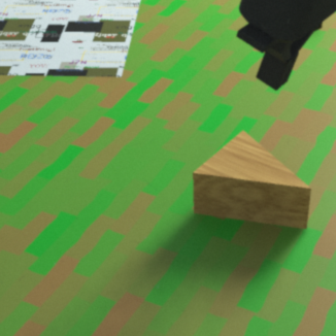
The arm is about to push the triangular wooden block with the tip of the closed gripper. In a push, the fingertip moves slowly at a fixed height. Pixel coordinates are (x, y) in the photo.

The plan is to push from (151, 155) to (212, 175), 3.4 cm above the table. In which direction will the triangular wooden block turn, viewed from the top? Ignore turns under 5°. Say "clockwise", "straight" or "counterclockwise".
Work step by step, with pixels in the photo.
In the photo, it goes mostly right.
The center of mass is at (247, 183). Projected to the push's height, it's at (248, 169).
The push's line passes below the center of mass.
Pushing right, below the center of mass, turns it counterclockwise.
Answer: counterclockwise
